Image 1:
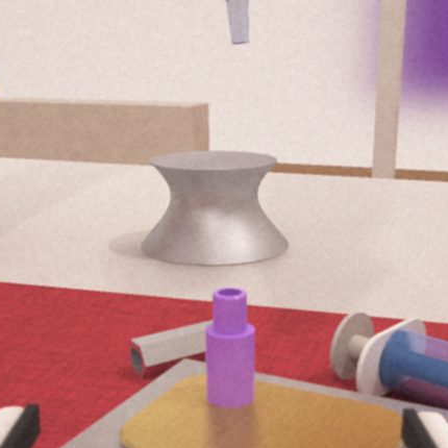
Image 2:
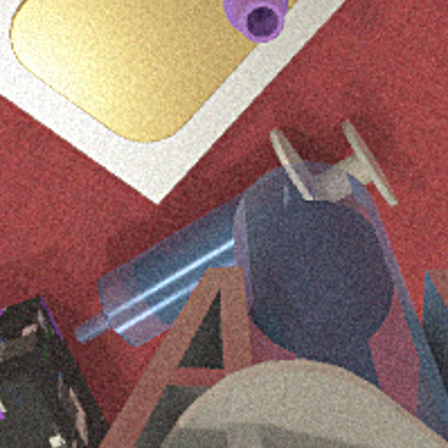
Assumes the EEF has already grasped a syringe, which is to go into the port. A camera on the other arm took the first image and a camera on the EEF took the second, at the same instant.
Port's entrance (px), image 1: [229, 292]
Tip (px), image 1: [240, 43]
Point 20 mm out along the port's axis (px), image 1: [229, 215]
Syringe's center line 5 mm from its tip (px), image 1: [238, 19]
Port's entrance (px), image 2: [262, 22]
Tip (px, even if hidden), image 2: [298, 190]
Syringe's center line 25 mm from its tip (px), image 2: [317, 279]
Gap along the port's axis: 60.4 mm
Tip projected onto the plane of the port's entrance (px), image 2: [250, 34]
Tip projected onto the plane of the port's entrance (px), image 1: [241, 294]

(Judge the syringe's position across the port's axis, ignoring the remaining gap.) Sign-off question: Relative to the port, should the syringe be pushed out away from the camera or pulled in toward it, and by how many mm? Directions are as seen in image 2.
In toward the camera, 1.7 mm

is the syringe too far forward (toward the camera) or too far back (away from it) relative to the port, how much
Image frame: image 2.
too far back, 1.7 mm

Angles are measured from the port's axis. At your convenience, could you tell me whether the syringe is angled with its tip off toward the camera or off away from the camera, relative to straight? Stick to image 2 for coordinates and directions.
Away

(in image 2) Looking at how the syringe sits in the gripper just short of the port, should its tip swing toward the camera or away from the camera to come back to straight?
Its tip should swing 6.4° toward the camera.

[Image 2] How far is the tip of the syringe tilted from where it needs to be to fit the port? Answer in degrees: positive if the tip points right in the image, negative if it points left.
+1.9°

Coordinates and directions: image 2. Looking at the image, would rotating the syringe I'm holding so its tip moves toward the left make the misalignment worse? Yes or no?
No

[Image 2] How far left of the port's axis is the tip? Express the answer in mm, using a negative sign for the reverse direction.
2.9

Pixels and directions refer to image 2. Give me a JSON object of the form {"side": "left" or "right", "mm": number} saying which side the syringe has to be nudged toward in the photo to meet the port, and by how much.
{"side": "right", "mm": 2.9}

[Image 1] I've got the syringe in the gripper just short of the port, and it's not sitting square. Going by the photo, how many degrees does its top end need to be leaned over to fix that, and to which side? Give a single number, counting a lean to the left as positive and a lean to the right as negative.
-4.5°
